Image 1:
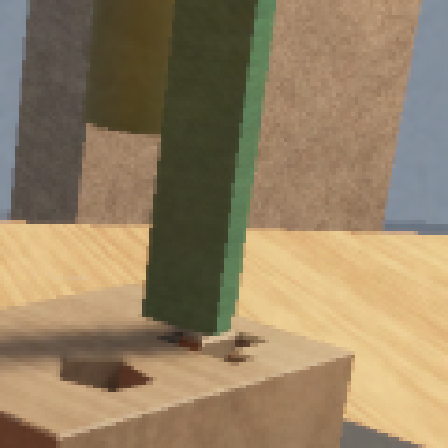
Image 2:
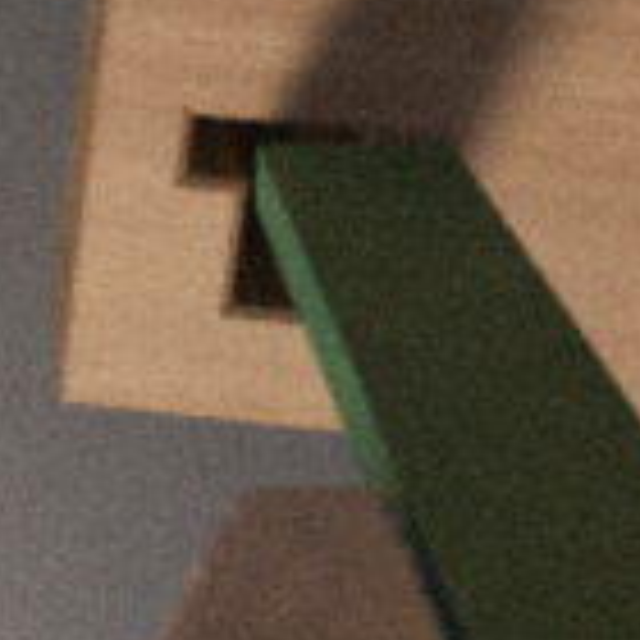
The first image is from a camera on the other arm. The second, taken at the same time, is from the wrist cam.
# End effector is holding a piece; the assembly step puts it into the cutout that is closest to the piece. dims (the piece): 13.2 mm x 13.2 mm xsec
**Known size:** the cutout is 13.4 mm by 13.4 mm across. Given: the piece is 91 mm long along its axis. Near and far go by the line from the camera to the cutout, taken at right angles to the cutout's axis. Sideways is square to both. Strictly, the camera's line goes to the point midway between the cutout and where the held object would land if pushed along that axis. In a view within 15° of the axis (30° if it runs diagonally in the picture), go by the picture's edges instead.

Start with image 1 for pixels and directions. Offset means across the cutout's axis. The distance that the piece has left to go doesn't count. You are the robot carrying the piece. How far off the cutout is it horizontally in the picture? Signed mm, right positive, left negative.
-4 mm

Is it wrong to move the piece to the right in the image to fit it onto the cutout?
No

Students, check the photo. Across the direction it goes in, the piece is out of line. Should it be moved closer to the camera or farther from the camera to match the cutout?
Closer
